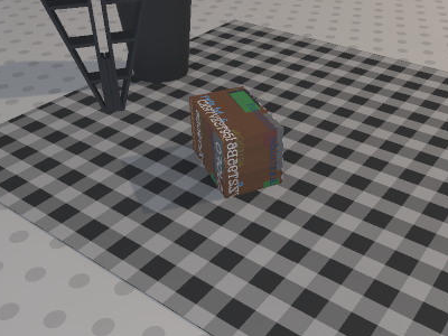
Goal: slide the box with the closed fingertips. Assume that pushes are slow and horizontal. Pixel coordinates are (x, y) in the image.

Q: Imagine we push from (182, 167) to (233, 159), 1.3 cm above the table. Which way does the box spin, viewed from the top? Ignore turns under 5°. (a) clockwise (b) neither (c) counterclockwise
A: c
